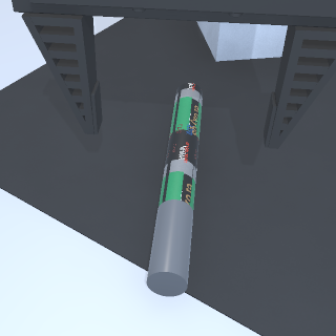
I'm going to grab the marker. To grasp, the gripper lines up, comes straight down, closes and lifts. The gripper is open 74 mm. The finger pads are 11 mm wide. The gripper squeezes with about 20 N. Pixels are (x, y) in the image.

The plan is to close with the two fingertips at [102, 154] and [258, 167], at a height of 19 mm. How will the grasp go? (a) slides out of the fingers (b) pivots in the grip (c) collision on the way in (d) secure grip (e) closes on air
e
